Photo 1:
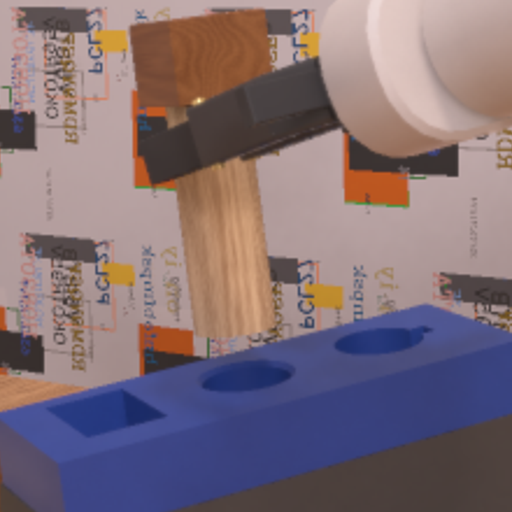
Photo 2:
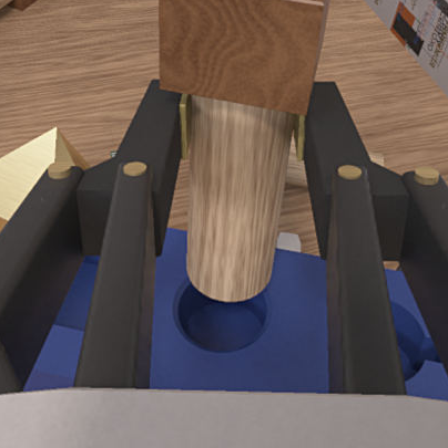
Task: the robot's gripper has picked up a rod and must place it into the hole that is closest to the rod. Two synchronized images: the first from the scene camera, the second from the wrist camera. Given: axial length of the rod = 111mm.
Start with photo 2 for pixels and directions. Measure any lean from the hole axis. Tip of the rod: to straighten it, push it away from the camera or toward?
Away
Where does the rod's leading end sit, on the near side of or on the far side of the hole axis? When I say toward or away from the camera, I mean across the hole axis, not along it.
Far side
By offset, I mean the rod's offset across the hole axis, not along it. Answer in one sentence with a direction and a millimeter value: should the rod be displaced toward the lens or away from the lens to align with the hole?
It should be displaced 5.8 mm toward the lens.
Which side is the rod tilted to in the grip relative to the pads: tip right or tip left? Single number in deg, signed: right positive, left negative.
-3
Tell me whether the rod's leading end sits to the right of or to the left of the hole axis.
Right
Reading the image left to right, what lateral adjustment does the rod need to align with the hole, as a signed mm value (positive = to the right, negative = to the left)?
-2.6 mm
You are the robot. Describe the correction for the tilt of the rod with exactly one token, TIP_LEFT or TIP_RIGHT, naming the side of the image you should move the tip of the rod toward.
TIP_RIGHT
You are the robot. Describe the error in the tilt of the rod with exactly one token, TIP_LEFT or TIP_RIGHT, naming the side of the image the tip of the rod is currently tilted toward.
TIP_LEFT
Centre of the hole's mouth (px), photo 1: (246, 375)
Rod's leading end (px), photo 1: (235, 329)
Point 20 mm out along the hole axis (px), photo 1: (239, 320)
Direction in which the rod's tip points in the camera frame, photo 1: [0.13, 0.99, 0.04]
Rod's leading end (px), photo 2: (229, 266)
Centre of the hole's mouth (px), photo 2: (222, 305)
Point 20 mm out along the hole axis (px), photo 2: (221, 272)
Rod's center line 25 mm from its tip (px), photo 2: (233, 214)
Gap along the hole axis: 15.3 mm
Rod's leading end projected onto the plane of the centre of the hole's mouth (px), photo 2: (229, 291)
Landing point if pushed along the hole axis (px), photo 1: (240, 371)
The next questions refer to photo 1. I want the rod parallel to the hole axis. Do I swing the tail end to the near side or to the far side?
Near side
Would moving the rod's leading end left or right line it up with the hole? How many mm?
1.6 mm right
